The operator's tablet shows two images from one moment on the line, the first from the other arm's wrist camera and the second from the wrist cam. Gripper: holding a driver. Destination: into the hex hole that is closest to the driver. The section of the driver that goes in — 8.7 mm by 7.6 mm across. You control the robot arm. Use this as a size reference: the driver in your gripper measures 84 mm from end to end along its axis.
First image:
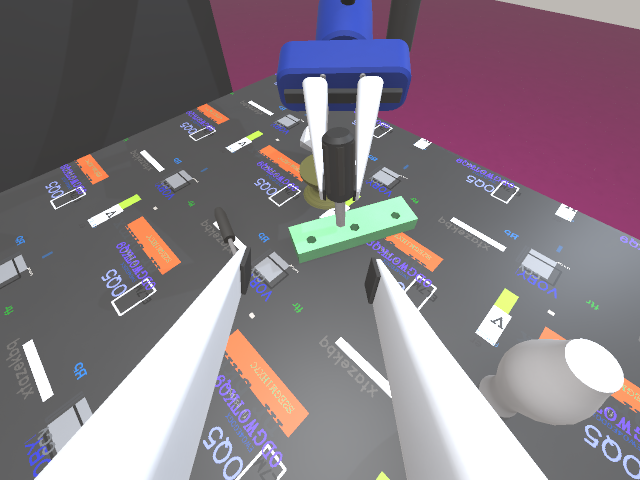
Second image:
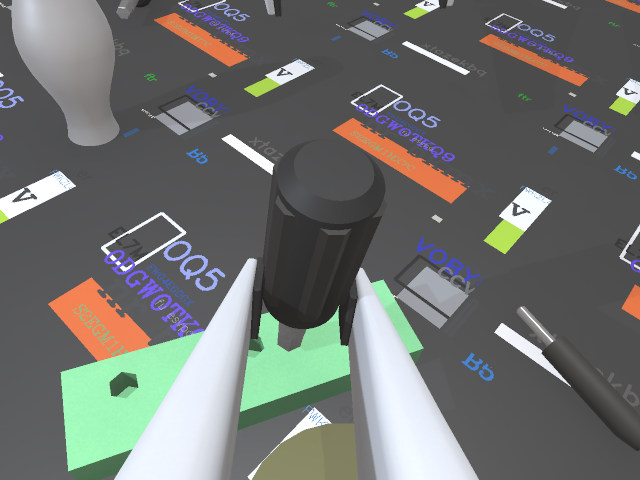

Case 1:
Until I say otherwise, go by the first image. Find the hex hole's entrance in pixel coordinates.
[354, 227]
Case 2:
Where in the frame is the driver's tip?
[340, 224]
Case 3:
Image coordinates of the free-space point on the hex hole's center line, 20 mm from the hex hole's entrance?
[356, 211]
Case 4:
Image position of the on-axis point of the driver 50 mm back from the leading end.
[339, 175]
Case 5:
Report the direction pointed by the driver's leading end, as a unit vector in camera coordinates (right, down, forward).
[0.07, 0.69, 0.72]
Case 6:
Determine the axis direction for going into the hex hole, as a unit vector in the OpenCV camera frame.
[0.02, 0.60, 0.80]
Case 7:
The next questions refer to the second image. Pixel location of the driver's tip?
[289, 339]
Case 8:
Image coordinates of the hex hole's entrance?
[250, 346]
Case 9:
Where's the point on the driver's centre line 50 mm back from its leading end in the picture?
[310, 260]
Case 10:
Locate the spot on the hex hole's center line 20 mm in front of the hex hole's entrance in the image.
[249, 313]
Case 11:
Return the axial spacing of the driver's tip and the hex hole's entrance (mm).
4 mm
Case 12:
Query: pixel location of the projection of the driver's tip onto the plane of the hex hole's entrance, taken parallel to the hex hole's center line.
[288, 345]
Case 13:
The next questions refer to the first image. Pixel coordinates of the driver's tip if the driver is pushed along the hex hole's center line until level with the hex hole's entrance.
[340, 227]
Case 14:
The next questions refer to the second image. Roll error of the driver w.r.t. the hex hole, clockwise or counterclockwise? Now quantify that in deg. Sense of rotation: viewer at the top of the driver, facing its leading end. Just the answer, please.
Clockwise, 23 degrees
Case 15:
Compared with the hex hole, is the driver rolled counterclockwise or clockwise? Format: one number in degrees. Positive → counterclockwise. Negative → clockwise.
-23
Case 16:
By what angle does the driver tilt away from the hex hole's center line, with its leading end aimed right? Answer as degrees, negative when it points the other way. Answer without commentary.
-3
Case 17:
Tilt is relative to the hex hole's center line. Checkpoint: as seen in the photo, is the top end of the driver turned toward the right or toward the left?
right
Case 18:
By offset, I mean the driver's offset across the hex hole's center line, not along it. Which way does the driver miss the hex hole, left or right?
right
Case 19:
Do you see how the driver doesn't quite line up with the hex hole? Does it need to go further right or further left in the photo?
It needs to go further left.
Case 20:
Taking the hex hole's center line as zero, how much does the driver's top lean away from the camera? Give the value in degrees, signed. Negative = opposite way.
-7
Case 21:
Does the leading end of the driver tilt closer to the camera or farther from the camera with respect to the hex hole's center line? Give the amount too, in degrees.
Farther, 7 degrees
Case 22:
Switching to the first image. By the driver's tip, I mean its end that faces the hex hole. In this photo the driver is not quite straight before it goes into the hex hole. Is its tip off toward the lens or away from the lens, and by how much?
Toward the lens, 7°
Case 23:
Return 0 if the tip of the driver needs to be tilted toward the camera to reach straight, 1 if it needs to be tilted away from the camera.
1
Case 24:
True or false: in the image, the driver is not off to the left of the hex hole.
False
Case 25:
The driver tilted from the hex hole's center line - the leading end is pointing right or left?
Right
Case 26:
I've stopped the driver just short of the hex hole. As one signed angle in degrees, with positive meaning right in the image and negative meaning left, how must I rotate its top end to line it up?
4°
